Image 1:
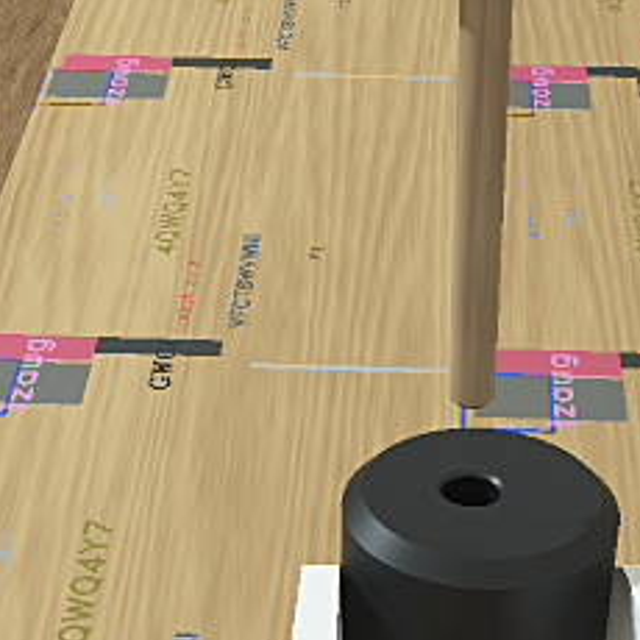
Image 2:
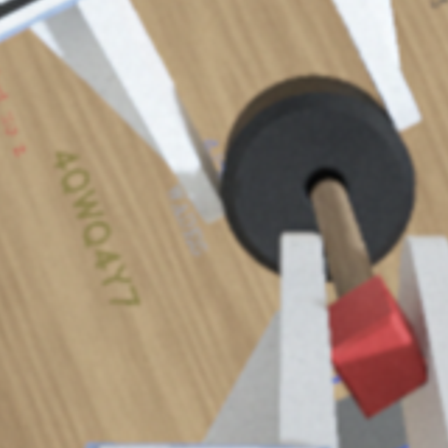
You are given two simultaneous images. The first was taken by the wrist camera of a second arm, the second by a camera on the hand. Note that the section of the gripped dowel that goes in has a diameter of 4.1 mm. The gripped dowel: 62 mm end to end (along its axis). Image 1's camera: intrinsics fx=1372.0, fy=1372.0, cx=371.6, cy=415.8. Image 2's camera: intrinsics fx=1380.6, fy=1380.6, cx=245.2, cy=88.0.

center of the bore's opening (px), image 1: (471, 488)
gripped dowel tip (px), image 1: (471, 401)
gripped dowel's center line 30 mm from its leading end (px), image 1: (483, 64)
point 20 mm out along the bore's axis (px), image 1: (483, 292)
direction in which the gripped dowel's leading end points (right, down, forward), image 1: [0.00, 0.87, 0.49]
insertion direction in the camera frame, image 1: [-0.01, 0.87, 0.50]
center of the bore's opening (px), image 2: (325, 188)
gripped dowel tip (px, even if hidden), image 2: (328, 195)
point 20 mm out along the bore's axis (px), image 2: (333, 226)
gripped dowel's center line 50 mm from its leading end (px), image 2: (366, 322)
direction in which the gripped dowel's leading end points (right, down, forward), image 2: [-0.01, -0.15, 0.99]
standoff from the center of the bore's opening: 9.9 mm
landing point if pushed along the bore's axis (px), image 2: (324, 178)
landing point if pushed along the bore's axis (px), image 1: (466, 495)
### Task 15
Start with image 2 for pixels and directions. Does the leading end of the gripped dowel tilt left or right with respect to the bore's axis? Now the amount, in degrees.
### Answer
left, 1°
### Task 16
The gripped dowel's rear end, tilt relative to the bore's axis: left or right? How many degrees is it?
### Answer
right, 1°
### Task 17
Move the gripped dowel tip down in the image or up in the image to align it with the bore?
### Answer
down
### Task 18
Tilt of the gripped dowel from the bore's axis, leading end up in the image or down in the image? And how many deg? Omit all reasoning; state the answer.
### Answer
0°
